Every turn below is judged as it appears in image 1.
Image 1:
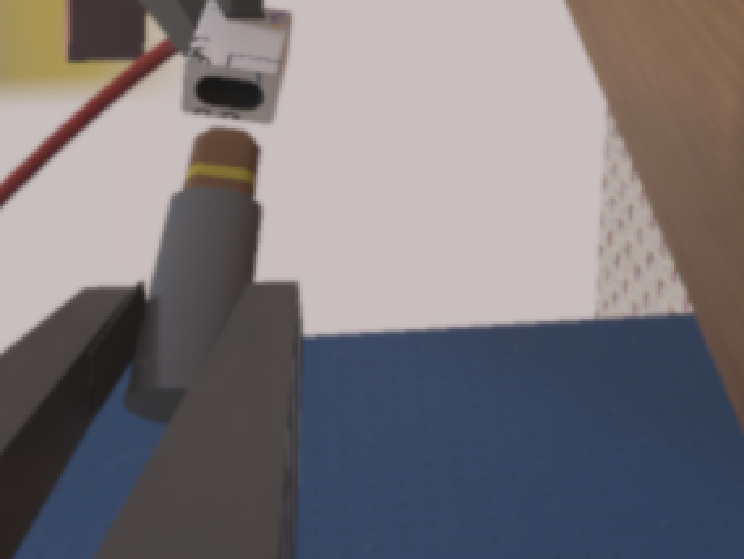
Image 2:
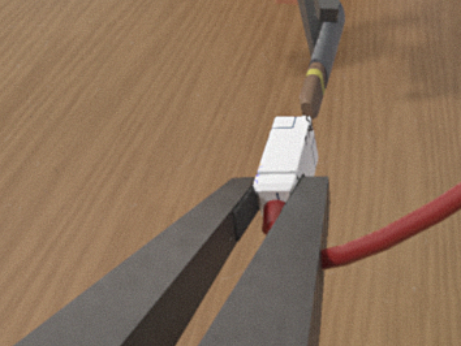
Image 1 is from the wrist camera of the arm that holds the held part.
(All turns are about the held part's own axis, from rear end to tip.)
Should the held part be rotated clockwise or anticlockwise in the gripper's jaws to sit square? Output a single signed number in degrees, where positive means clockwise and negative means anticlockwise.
-13.6
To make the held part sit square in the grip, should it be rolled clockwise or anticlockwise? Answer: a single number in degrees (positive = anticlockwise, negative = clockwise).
+13.6
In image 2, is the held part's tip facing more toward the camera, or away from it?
toward
